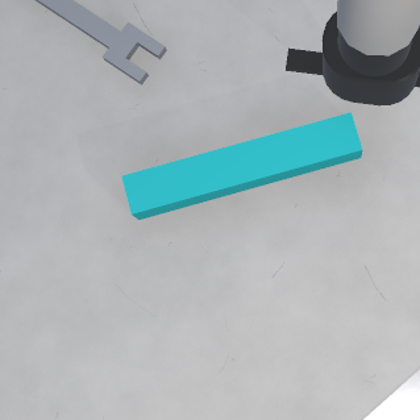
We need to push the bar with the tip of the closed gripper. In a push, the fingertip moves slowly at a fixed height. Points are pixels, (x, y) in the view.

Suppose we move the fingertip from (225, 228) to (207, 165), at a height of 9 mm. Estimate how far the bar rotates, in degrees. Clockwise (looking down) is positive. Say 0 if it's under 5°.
22
